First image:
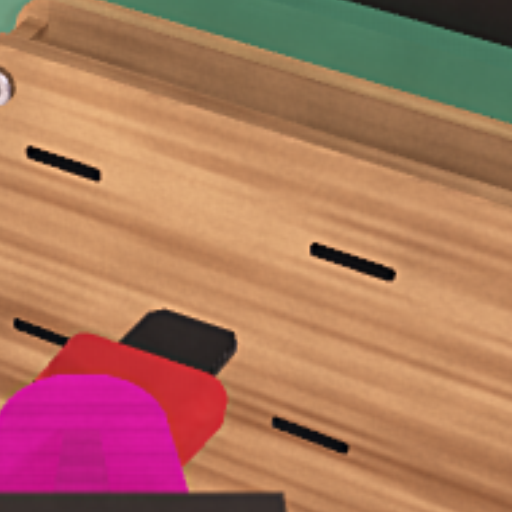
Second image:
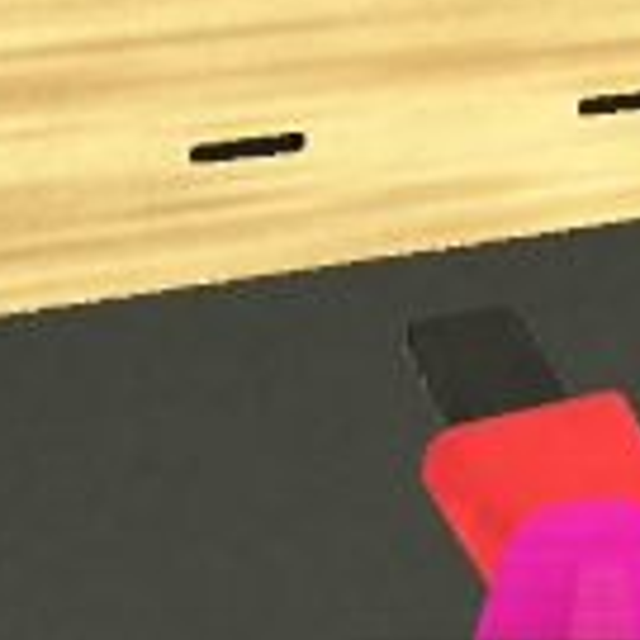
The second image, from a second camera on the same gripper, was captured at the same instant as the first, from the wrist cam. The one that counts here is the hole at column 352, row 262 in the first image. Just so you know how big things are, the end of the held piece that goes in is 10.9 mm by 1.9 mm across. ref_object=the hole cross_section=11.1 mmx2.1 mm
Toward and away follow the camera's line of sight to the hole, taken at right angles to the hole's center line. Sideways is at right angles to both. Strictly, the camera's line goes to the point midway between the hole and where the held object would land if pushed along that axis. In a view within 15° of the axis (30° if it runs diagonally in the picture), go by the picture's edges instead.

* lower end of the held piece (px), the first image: (197, 325)
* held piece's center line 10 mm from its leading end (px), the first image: (163, 362)
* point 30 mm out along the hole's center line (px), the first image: (268, 402)
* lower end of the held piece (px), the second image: (456, 319)
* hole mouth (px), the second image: (248, 148)
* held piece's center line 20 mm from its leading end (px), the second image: (548, 480)
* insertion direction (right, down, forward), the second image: [-0.44, -0.52, 0.73]
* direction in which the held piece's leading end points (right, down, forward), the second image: [-0.42, -0.67, 0.62]
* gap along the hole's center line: 27.7 mm
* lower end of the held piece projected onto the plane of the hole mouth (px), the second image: (350, 180)
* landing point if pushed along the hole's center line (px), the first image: (282, 204)
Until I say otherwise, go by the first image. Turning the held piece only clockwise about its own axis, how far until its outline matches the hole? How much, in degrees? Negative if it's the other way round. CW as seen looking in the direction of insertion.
2
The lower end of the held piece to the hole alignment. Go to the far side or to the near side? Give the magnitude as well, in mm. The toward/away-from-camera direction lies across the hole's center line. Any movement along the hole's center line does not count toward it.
far side, 1.7 mm
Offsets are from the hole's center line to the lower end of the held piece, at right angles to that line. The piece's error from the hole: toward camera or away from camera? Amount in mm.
Toward camera, 1.7 mm.
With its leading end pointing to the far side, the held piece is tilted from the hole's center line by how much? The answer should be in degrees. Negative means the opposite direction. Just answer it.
10
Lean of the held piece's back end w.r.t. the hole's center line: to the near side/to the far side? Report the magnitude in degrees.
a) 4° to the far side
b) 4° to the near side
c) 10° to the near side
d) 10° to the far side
c
